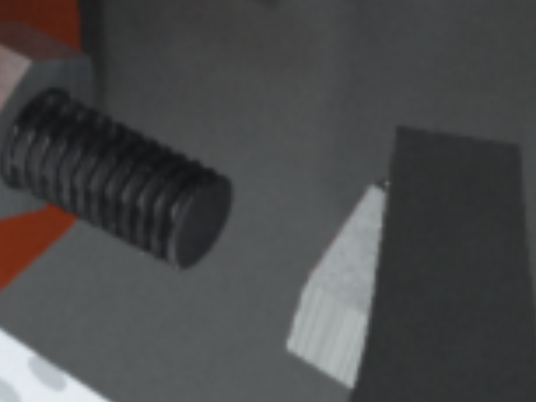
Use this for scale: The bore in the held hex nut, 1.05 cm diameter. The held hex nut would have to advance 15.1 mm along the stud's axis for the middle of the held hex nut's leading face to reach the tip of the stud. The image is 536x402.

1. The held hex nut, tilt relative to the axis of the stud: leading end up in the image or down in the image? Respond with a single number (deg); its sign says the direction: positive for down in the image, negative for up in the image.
-4.0
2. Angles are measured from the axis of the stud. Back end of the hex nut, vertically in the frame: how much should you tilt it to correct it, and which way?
4.0°, up
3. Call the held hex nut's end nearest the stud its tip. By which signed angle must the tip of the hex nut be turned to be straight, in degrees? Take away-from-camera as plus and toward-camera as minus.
+5.5°
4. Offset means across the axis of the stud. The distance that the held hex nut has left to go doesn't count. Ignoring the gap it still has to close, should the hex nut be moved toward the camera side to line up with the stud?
No
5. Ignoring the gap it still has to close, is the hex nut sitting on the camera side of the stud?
Yes
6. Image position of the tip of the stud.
(205, 224)
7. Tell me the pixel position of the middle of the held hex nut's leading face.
(344, 255)
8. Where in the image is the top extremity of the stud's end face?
(229, 177)
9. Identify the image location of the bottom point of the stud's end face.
(180, 271)
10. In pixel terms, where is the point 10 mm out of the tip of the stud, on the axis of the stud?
(299, 272)
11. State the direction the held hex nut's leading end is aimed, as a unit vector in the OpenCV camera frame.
[-0.86, -0.51, 0.06]
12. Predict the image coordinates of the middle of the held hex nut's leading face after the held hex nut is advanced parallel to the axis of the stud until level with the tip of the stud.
(193, 178)
